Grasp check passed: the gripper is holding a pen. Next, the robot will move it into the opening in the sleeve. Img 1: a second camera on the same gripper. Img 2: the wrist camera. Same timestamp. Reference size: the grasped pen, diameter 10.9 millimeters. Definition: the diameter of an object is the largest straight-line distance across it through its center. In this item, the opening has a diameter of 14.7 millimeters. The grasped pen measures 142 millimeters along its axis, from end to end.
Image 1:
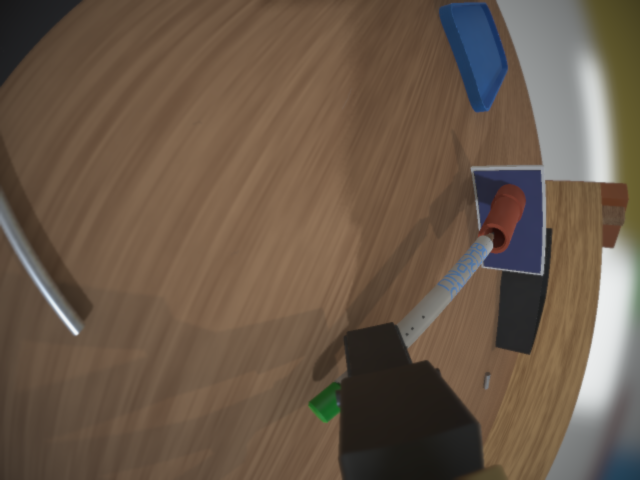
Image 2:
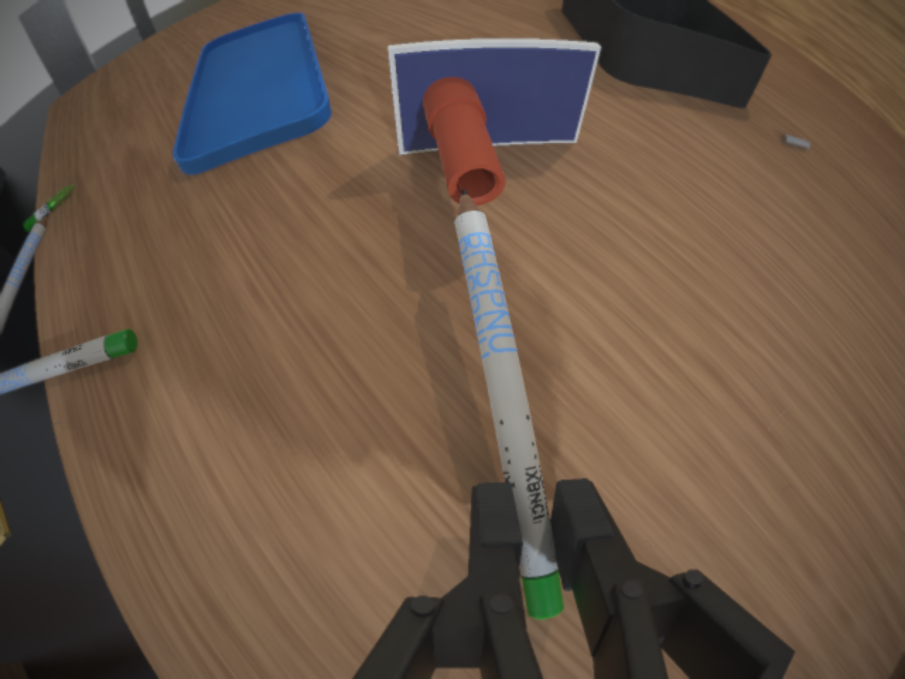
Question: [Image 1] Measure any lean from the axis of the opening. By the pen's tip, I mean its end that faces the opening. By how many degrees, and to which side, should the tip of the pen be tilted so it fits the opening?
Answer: 8° to the left
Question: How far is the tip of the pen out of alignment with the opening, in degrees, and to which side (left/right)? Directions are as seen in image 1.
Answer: 8 degrees, right
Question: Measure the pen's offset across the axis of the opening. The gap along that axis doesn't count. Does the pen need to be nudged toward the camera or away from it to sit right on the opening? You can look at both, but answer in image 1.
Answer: Away from it
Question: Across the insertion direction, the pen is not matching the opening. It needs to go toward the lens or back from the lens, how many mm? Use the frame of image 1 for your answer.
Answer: Back from the lens, 5 mm.
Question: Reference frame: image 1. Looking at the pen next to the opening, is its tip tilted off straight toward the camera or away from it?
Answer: Its tip is tilted off toward the camera.
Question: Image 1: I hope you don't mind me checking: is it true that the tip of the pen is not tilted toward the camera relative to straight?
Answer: No
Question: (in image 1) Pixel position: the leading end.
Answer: [493, 233]
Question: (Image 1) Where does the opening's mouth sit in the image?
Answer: [493, 238]
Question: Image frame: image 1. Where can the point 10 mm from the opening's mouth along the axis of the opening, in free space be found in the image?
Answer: [489, 247]
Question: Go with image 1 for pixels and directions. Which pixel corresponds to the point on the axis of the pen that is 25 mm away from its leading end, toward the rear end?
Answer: [476, 254]
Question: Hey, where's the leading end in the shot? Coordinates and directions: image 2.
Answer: [463, 190]
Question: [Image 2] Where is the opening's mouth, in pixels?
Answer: [477, 186]
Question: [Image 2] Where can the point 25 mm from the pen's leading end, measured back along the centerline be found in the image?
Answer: [476, 248]
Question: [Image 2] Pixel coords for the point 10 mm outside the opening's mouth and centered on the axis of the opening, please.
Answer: [482, 204]
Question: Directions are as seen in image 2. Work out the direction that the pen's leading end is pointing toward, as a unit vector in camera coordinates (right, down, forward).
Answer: [-0.17, -0.94, 0.30]
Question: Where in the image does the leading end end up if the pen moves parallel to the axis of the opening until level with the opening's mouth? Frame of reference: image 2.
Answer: [462, 186]
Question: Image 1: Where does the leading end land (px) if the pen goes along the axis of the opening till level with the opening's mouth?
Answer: [494, 231]
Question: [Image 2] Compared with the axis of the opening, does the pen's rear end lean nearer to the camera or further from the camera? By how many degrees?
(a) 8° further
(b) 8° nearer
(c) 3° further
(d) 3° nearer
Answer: a
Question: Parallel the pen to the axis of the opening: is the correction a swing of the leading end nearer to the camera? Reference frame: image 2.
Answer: No
